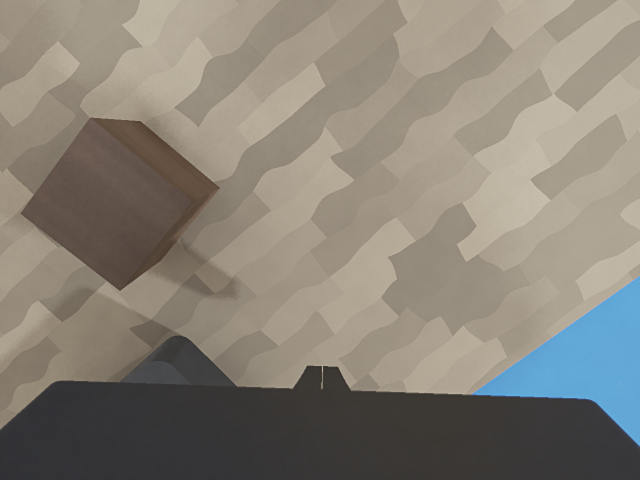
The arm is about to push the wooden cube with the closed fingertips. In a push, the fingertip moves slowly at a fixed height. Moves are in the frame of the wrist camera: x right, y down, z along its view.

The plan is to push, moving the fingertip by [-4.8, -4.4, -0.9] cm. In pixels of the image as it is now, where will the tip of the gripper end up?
[149, 224]

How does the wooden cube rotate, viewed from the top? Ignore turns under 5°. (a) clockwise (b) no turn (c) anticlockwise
b
